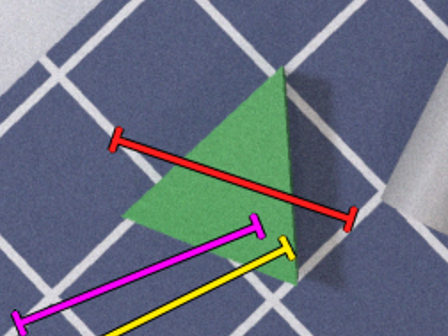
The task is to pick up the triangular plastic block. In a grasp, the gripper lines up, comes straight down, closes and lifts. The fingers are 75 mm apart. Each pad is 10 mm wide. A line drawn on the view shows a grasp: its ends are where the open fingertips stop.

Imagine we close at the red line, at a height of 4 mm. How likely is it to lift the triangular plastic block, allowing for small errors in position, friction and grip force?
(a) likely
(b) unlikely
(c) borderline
a
